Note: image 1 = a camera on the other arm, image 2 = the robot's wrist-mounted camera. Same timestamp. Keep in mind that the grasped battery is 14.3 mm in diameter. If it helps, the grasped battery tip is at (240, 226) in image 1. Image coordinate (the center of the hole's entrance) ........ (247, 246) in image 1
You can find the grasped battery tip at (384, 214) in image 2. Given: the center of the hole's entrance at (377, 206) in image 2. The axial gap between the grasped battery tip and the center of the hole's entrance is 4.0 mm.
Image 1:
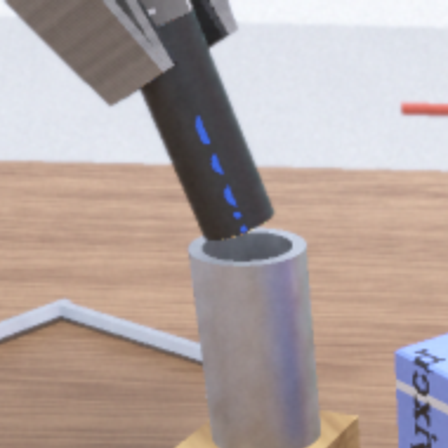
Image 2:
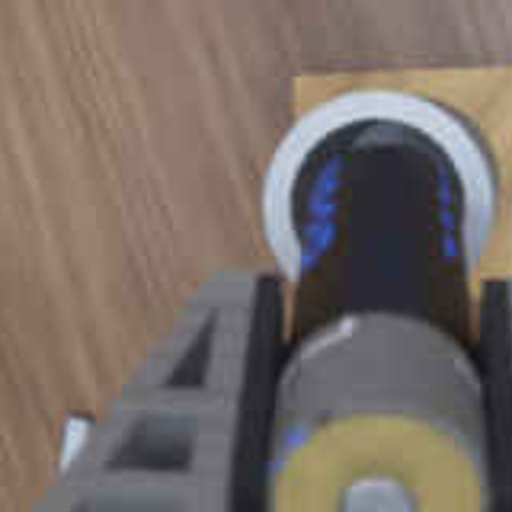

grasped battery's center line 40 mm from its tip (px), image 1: (147, 6)
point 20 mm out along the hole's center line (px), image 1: (236, 138)
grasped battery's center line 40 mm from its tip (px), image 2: (379, 425)
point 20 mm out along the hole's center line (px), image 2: (350, 222)
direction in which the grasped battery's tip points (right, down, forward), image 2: [-0.04, -0.44, 0.90]
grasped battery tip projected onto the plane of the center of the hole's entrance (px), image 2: (388, 211)
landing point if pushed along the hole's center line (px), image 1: (242, 247)
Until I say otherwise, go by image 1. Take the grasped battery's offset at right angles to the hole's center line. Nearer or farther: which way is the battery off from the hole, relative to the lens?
Nearer
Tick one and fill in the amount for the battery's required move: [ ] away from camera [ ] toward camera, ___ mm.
Away from camera, 0.7 mm
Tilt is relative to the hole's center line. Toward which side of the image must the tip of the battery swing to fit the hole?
Left
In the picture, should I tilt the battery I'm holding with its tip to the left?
Yes
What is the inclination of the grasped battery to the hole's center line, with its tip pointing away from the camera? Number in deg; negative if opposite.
-5
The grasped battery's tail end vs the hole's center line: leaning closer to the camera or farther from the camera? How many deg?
farther, 5°
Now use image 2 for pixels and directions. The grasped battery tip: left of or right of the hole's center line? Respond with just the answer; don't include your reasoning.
right
